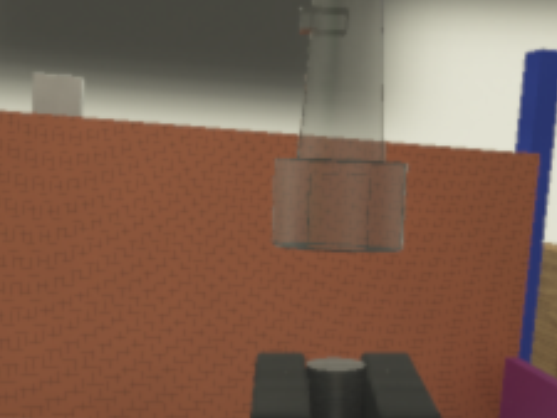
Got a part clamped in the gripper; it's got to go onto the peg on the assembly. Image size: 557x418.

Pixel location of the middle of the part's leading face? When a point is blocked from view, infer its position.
[336, 247]
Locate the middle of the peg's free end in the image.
[335, 364]
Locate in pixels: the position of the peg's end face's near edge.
[335, 370]
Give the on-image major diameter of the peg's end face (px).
58 px
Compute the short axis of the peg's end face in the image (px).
13 px
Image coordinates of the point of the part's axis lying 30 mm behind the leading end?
[346, 40]
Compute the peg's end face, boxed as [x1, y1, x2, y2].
[306, 357, 364, 370]
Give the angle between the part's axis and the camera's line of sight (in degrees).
86°
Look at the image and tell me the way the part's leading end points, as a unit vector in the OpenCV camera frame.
[-0.04, 1.00, 0.07]
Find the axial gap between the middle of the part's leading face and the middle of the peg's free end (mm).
17.5 mm
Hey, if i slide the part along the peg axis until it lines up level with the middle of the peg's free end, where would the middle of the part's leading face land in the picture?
[335, 364]
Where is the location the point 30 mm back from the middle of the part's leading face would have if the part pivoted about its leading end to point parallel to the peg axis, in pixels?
[338, 39]
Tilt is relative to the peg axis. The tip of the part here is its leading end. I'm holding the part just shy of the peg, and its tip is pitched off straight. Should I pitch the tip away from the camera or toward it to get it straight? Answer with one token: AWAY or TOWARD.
AWAY
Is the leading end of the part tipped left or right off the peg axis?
left
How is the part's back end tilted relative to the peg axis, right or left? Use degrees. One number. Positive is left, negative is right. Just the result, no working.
-2
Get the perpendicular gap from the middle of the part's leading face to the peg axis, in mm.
0.1 mm
